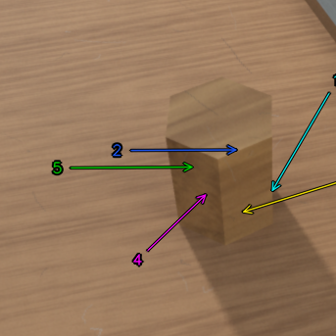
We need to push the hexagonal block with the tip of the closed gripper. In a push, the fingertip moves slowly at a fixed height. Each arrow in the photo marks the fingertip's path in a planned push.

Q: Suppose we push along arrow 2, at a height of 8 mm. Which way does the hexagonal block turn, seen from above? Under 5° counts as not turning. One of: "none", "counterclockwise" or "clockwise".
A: clockwise
